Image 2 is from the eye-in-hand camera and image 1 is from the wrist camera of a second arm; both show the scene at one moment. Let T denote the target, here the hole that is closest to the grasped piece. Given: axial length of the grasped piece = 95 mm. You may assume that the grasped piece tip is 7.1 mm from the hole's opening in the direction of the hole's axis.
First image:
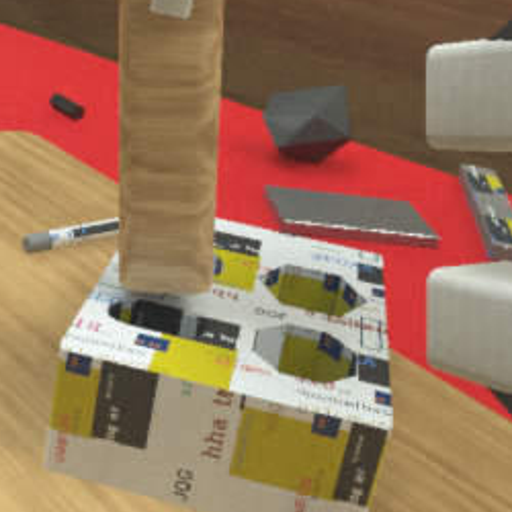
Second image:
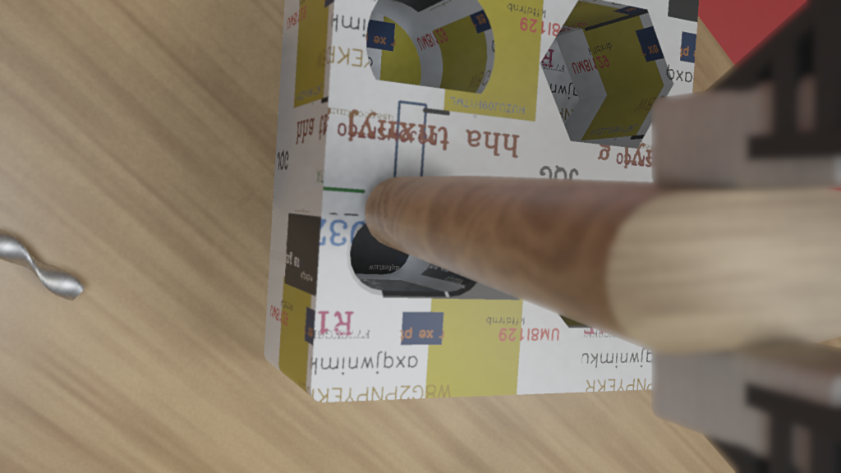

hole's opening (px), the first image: (156, 316)
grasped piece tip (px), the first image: (165, 282)
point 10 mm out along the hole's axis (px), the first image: (161, 287)
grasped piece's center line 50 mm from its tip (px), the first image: (168, 125)
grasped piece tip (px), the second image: (435, 211)
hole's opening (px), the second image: (419, 255)
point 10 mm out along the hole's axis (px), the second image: (439, 259)
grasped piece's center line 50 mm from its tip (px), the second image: (539, 230)
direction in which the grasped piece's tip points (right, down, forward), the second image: [-0.28, -0.08, 0.96]
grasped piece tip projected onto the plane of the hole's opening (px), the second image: (420, 210)
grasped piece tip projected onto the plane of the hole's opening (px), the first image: (161, 302)
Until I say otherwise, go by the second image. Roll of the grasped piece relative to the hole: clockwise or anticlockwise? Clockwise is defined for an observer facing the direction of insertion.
anticlockwise
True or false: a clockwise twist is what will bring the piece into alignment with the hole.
True
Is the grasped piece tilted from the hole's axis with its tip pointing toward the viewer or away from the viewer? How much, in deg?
away, 8°
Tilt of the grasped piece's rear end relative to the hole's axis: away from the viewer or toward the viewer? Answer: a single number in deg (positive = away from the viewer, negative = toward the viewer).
-8
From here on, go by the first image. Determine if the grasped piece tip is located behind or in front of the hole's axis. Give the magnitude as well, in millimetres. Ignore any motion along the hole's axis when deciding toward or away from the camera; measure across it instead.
behind, 9.4 mm
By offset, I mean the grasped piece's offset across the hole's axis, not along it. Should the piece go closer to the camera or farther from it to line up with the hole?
Closer
